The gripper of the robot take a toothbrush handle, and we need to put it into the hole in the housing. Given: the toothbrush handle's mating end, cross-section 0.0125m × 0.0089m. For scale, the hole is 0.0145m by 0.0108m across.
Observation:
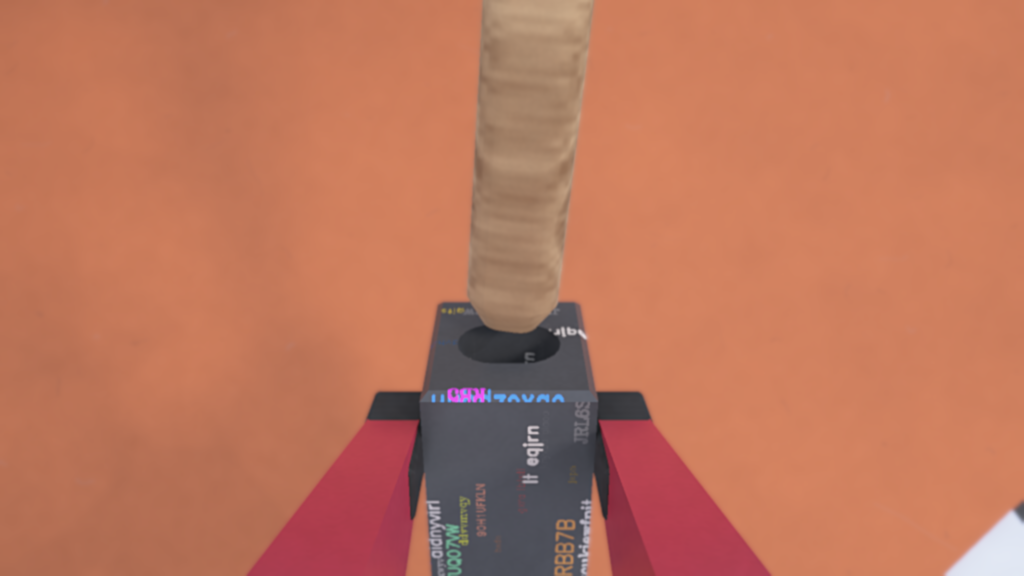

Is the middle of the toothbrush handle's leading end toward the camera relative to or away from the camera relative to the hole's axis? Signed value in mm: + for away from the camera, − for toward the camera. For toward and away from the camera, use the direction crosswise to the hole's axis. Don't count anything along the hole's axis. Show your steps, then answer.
Leading end at [509, 321], hole at [509, 343]
Gap along the axis ≈ 3.4 mm
Pushed straight in, it lands at [509, 342]
Its miss has a component of 0.1 px away from the camera
Scale that way ≈ 3.65 px/mm
Offset = 0.1 / 3.65 = 0.0 mm
Final answer: 0.0
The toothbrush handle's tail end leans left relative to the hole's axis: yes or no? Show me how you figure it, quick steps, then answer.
Leading end at [509, 321]
30 mm back along its center line: [528, 106]
If it were straight, that would be at [510, 103]
The difference has a component of 18.6 px right
At about 8.34 px/mm, that's 18.6 / 8.34 = 2.2 mm
Its tail end leans asin(2.2 / 30) = 4° that way, so its leading end points left
Final answer: No
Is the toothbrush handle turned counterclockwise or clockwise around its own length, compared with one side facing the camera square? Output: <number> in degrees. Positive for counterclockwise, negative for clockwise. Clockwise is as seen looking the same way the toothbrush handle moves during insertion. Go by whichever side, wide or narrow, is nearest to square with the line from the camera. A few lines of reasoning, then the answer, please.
Across its leading end, its midline runs from [483, 318] to [536, 325]
Square to the camera, that would run from [482, 319] to [536, 323]
So it's rolled about 5° clockwise
Final answer: -5
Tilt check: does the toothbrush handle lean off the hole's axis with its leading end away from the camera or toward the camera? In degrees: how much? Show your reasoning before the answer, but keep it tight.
Leading end at [509, 321]
30 mm back along its center line: [528, 106]
If it were straight, that would be at [510, 103]
The difference has a component of 1.8 px toward the camera
At about 1.95 px/mm, that's 1.8 / 1.95 = 0.9 mm
Its tail end leans asin(0.9 / 30) = 2° that way, so its leading end points away from the camera
Final answer: Away, 2 deg
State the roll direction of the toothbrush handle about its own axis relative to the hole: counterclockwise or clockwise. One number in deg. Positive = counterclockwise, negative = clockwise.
-8
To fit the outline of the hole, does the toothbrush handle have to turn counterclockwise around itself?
Yes
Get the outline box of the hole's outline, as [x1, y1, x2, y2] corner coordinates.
[458, 324, 560, 363]
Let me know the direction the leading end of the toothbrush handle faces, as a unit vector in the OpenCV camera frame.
[-0.07, 0.87, 0.48]
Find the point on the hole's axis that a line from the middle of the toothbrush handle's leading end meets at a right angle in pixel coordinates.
[509, 321]
